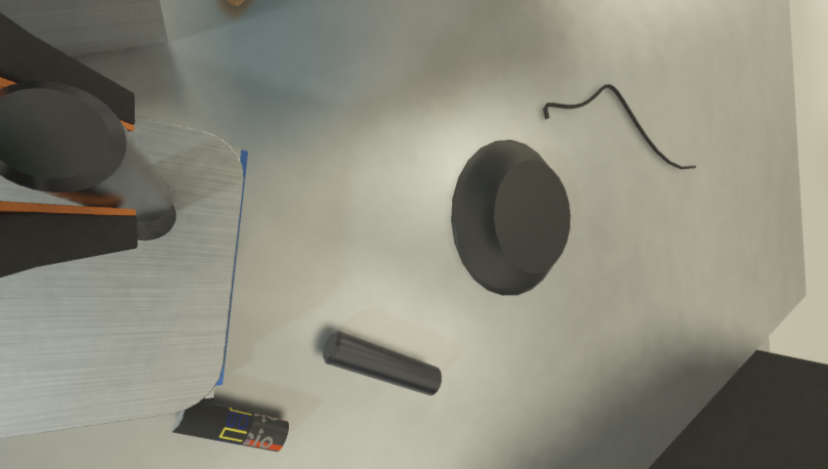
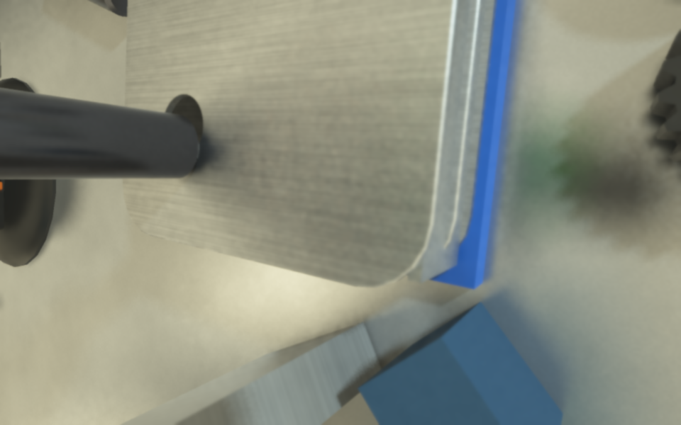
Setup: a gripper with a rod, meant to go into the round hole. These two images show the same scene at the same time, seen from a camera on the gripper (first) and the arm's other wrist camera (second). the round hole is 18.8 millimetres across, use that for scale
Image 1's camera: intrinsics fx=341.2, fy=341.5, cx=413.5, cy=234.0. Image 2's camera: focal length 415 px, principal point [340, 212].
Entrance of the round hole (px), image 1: [144, 214]
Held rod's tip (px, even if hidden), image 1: [142, 197]
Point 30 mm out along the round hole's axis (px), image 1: [128, 209]
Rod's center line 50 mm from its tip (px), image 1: [102, 169]
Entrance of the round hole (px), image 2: [182, 126]
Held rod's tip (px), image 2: [182, 147]
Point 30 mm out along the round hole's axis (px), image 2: [73, 109]
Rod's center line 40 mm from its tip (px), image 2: [24, 135]
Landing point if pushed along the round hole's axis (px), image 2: [183, 147]
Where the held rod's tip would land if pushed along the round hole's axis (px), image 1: [142, 197]

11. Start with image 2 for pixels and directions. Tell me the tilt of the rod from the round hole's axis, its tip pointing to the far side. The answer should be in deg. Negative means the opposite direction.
+1

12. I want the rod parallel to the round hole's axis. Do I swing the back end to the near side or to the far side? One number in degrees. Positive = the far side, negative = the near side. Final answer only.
+1

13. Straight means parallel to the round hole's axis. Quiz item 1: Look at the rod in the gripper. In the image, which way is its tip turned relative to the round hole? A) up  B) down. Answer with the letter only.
A

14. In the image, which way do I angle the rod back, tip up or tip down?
Tip down

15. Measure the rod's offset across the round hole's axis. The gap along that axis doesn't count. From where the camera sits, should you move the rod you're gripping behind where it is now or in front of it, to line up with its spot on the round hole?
Behind

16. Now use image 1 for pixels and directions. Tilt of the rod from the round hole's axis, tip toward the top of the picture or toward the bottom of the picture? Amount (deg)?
Down, 2°

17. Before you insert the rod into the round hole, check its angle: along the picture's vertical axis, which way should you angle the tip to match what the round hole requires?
Up
